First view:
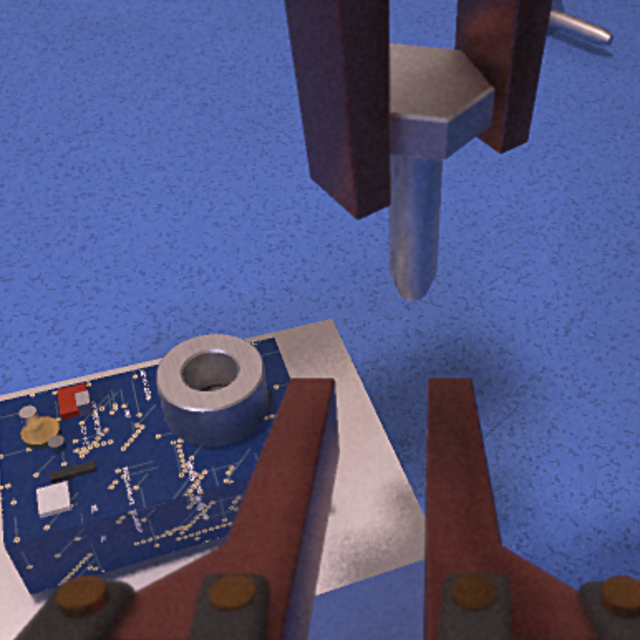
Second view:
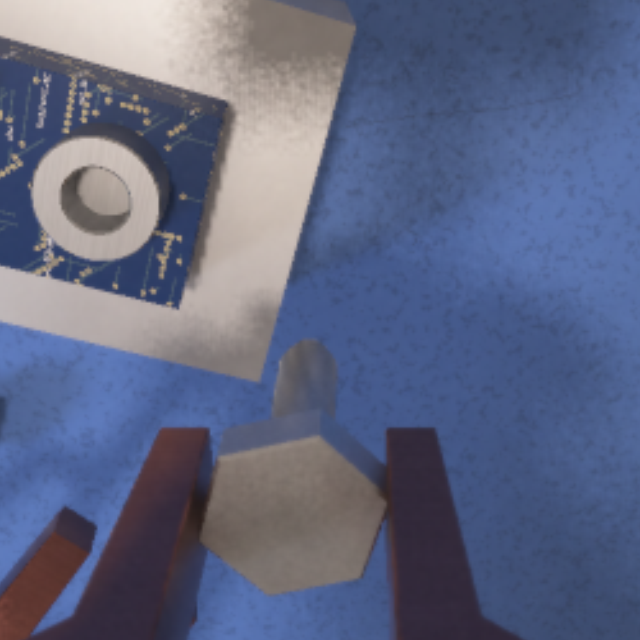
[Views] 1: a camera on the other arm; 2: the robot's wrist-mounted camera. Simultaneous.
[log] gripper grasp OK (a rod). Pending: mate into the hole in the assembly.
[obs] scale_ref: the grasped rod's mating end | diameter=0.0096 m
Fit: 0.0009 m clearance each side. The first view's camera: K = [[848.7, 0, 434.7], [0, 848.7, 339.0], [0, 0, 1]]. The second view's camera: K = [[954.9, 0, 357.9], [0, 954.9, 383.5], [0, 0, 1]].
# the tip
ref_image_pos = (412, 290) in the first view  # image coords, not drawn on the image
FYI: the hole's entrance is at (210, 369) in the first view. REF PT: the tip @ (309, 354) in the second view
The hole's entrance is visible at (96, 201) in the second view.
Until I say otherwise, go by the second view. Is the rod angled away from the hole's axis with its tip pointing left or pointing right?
Right
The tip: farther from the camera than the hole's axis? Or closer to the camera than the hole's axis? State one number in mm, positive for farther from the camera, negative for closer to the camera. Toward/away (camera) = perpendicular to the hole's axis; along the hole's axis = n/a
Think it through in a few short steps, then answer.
The second view: tip at (309, 354), hole at (96, 201)
The first view: tip at (412, 290), hole at (210, 369)
Let g be the gap along the axis, d the offset away from the second view's camera, and s the offset to the right in the second view
s ≈ 41.6 mm
In the second view it looks -0.2 mm out along the axis: 0.33 g + 0.88 d - 0.34 s = -0.2
In the first view it looks 8.6 mm out along the axis: 0.7 g - 0.72 d + 0.02 s = 8.6
Solving: g = 19.8 mm, d = 8.4 mm
Final answer: 8.4
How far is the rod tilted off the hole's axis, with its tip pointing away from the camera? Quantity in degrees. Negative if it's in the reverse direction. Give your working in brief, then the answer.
Tip at (309, 354)
30 mm back along its center line: (299, 447)
If it were straight, that would be at (310, 443)
The difference has a component of 7.3 px farther from the camera
At about 6.32 px/mm, that's 7.3 / 6.32 = 1.2 mm
Its back end leans asin(1.2 / 30) = 2° that way, so its tip points closer to the camera
Final answer: -2
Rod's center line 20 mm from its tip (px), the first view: (414, 212)
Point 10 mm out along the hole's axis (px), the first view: (204, 336)
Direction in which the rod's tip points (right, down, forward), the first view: [-0.03, 0.68, 0.74]
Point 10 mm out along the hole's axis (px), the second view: (84, 217)
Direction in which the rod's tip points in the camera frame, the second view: [0.00, -0.46, 0.89]
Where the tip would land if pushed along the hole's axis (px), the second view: (309, 311)
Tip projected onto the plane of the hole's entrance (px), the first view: (409, 356)
